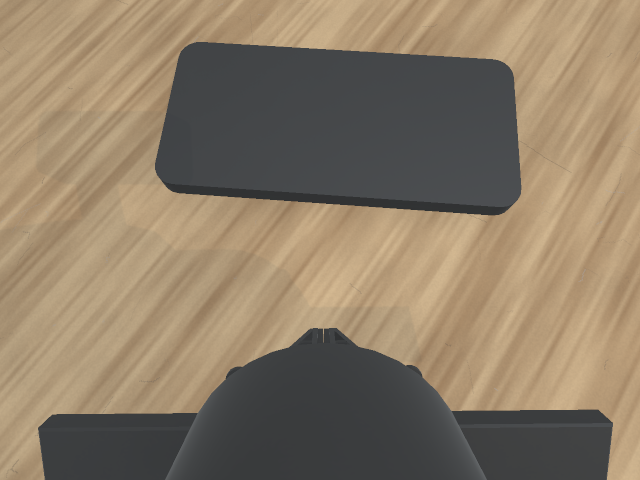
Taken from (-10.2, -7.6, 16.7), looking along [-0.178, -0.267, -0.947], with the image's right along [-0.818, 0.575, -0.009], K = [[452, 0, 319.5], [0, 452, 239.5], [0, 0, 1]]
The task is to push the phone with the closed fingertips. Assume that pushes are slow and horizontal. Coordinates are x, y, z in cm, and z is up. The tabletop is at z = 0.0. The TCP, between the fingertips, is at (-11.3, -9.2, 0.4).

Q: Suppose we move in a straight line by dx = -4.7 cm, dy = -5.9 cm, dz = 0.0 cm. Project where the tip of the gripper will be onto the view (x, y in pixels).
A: (334, 148)

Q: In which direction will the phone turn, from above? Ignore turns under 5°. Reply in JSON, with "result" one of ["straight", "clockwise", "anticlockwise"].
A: {"result": "straight"}
